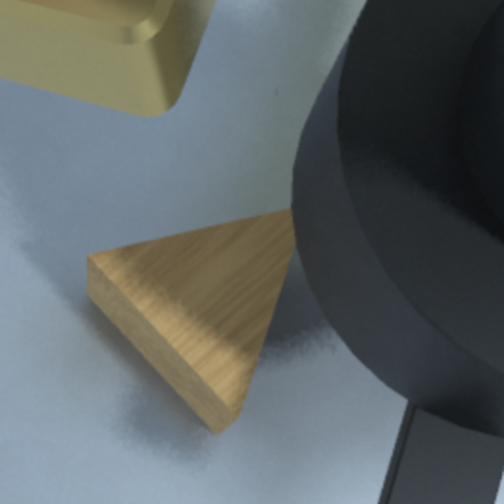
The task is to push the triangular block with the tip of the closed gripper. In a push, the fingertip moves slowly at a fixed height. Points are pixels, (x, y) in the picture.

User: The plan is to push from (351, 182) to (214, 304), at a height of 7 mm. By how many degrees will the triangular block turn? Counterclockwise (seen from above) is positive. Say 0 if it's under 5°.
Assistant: 0
